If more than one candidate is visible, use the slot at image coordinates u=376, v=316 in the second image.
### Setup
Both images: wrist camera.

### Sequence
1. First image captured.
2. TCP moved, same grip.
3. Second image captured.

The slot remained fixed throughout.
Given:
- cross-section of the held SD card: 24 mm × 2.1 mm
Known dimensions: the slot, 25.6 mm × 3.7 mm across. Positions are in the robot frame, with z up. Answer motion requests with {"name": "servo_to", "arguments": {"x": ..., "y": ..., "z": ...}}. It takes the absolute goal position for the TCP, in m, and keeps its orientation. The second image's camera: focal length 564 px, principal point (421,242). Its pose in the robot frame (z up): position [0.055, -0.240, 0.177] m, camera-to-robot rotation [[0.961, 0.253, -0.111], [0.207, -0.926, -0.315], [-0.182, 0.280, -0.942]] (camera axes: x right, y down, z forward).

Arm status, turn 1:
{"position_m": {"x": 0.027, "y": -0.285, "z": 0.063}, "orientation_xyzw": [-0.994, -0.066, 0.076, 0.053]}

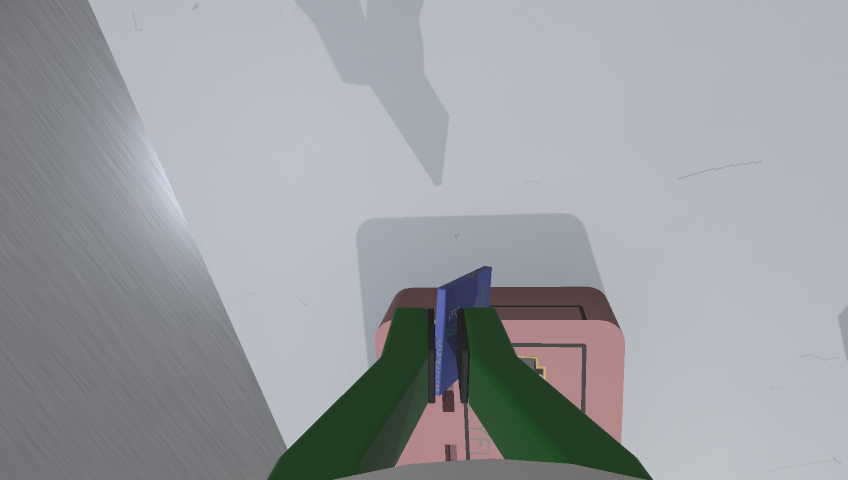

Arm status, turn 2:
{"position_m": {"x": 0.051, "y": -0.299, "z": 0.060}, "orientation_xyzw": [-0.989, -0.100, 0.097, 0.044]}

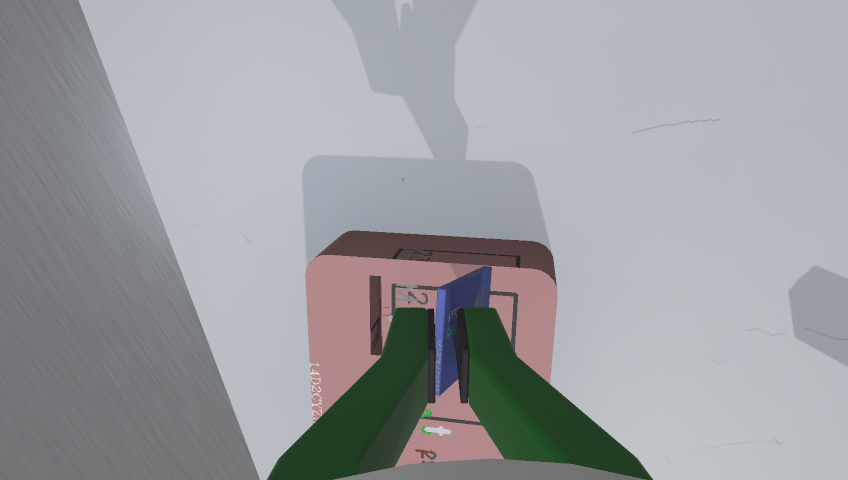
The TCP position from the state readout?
{"x": 0.051, "y": -0.299, "z": 0.060}
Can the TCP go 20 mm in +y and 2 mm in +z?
{"name": "servo_to", "arguments": {"x": 0.051, "y": -0.279, "z": 0.062}}
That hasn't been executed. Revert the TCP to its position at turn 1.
{"name": "servo_to", "arguments": {"x": 0.027, "y": -0.285, "z": 0.063}}
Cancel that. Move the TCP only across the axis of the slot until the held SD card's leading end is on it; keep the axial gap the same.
{"name": "servo_to", "arguments": {"x": 0.021, "y": -0.314, "z": 0.060}}
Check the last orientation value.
[-0.989, -0.100, 0.097, 0.044]
